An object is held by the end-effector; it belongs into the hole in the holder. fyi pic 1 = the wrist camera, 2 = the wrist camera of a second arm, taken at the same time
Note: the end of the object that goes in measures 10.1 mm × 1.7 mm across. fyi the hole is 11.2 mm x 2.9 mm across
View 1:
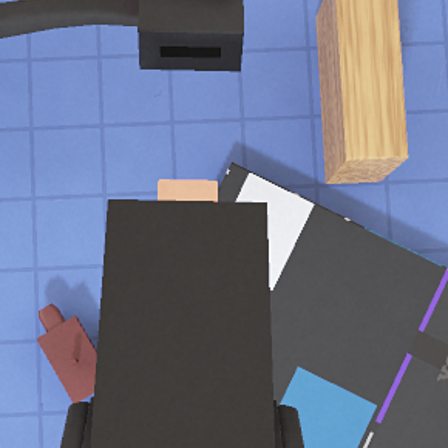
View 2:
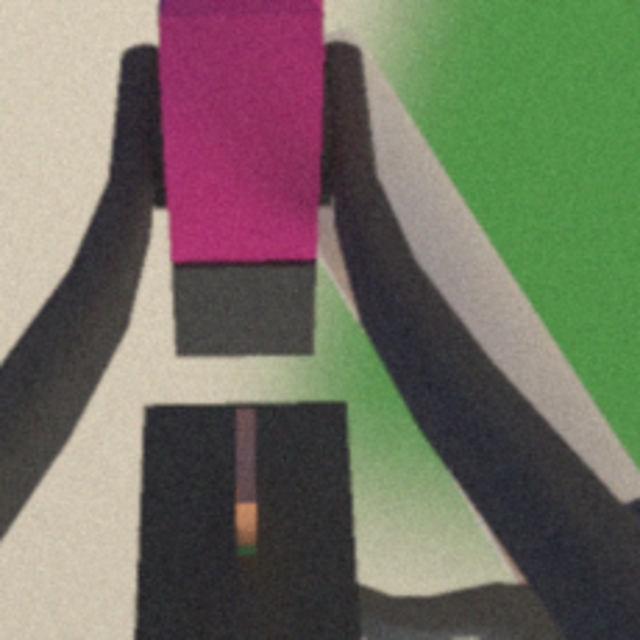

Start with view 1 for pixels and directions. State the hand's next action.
It's lined up and straight, so guide it straight in.
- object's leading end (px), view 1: [187, 182]
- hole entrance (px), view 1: [190, 52]
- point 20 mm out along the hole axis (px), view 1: [188, 138]
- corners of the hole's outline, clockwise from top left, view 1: [160, 46], [221, 47], [220, 58], [160, 56]
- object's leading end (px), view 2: [245, 455]
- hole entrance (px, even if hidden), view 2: [243, 258]
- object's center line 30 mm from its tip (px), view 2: [247, 615]
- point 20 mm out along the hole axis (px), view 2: [245, 396]
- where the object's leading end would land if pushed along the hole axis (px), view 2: [243, 258]
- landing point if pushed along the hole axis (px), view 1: [190, 52]
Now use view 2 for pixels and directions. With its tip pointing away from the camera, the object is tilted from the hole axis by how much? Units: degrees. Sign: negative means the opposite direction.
0
